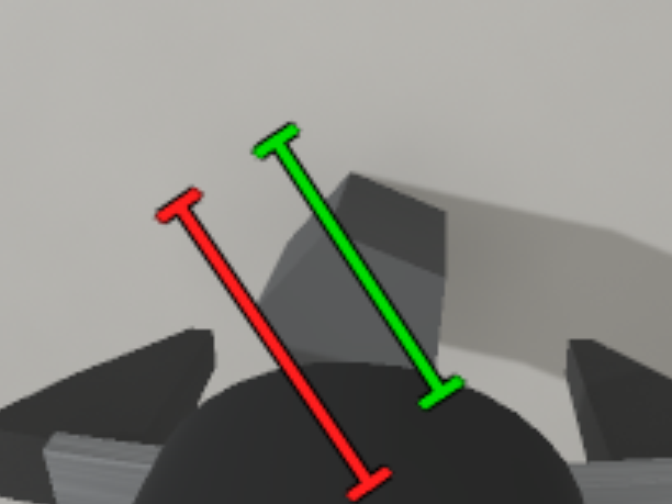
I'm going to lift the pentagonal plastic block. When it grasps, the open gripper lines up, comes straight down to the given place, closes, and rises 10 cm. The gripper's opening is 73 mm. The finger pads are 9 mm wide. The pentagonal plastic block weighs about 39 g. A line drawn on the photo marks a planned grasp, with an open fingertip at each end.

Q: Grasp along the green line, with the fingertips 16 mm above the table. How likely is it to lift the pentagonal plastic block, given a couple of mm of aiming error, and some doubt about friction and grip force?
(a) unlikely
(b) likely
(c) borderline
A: b
